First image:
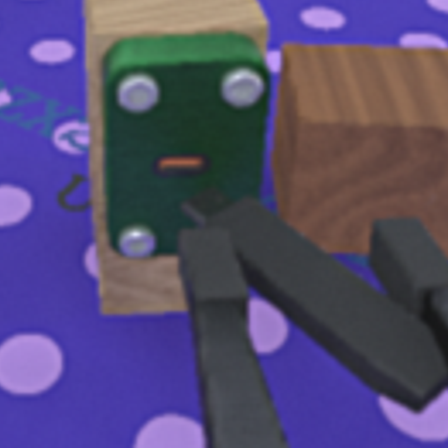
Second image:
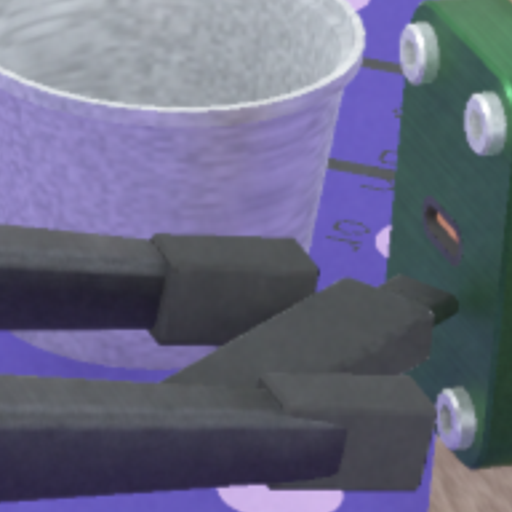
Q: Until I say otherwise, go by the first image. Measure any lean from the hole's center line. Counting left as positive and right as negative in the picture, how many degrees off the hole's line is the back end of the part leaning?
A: -32°
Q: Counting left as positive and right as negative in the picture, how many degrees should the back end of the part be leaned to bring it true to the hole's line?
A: 32°
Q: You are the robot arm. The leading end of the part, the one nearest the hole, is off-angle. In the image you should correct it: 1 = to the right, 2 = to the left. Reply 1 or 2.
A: 1
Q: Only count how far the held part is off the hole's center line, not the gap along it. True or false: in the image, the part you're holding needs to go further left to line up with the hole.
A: True
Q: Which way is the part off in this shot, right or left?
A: It's off to the right.
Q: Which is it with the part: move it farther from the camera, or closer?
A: Move it closer to the camera, 6.2 mm.
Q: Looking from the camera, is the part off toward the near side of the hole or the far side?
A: Far side
